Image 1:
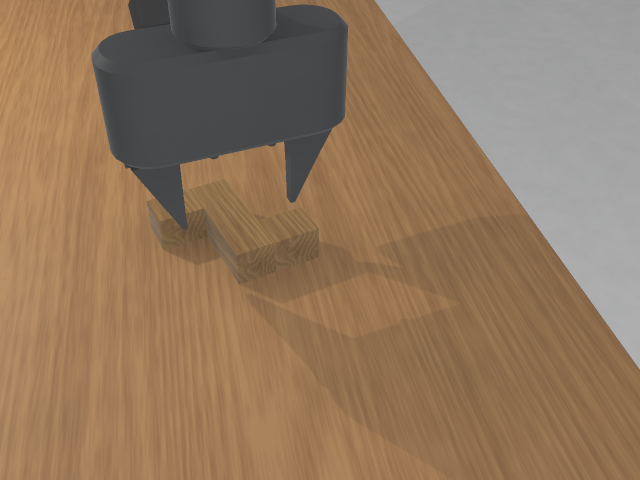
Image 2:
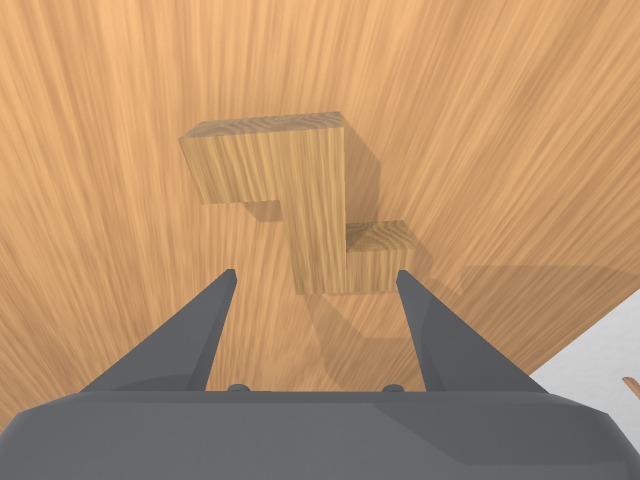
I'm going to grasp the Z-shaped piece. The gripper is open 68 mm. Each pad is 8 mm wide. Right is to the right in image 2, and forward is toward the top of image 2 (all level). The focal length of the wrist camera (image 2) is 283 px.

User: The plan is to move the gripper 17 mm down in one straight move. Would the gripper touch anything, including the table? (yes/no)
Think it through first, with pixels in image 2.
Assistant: Path of the gripper's tip: (316, 275) to (317, 250)
Height above the table: 36 mm to 19 mm
After 13 mm, a finger hits the Z-shaped piece at (392, 251).
Answer: yes

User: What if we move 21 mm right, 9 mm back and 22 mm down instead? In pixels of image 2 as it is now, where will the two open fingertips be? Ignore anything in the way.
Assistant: (291, 256) and (426, 257)

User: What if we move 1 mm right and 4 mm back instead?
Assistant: (240, 281) and (398, 282)
